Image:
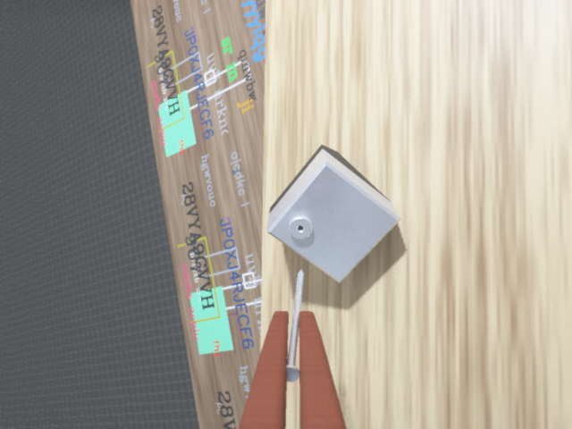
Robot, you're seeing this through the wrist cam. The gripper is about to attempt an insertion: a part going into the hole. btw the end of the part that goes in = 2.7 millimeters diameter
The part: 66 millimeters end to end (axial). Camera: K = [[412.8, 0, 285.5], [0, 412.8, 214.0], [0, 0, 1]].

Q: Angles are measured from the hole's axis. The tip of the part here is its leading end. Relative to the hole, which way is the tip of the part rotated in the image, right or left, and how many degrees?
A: Right, 4 degrees
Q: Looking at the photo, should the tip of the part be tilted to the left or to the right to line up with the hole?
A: To the left.
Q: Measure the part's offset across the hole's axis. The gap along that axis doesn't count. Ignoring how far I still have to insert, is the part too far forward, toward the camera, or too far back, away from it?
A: It's too far back.
